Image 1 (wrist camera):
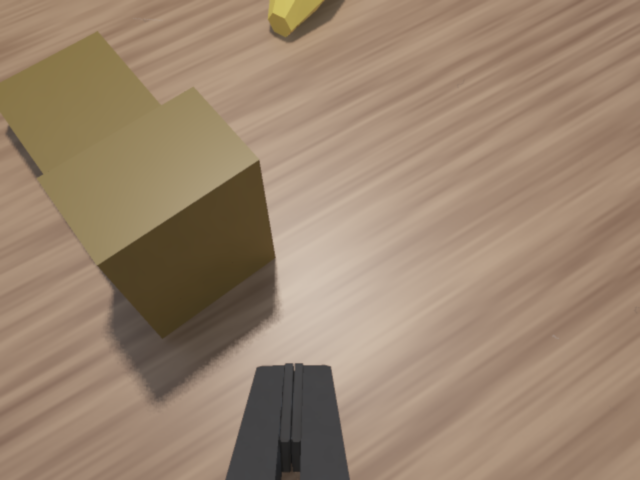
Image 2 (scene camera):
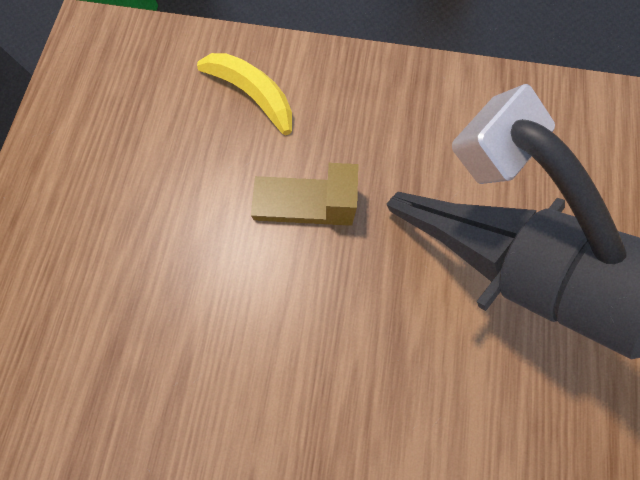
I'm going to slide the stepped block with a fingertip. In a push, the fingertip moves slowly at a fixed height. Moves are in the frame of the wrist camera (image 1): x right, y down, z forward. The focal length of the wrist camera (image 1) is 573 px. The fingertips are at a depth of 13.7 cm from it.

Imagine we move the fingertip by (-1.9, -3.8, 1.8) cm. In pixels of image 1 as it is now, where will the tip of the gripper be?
(228, 220)

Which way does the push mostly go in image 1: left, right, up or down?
up

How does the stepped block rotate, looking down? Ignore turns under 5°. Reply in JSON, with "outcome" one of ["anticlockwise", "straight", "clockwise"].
{"outcome": "anticlockwise"}

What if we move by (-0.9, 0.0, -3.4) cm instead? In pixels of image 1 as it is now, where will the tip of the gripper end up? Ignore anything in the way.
(237, 423)
